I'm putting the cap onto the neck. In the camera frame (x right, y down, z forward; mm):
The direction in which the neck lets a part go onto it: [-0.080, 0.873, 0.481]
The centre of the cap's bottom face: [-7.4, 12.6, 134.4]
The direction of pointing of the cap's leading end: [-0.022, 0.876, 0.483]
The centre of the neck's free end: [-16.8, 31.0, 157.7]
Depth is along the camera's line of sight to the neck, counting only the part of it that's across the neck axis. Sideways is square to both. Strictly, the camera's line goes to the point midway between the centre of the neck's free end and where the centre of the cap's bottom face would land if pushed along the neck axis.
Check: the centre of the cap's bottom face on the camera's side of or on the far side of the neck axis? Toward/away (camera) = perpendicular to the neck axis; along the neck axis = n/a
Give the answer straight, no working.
Camera's side
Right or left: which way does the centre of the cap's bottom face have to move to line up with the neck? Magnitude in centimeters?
Left, 0.67 cm
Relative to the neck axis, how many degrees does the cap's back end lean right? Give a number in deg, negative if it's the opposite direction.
-3
